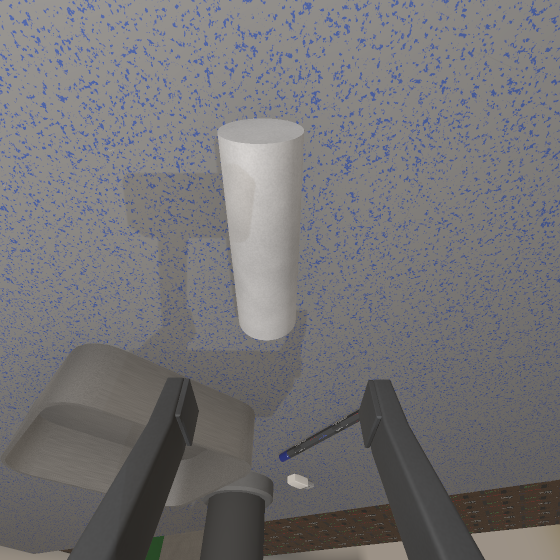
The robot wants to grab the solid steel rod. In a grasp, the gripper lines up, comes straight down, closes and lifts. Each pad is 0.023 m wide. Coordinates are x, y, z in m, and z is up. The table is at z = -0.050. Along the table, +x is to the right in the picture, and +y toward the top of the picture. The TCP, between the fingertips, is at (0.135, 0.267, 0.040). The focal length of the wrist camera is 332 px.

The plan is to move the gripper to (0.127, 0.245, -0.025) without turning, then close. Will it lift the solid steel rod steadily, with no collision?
No.
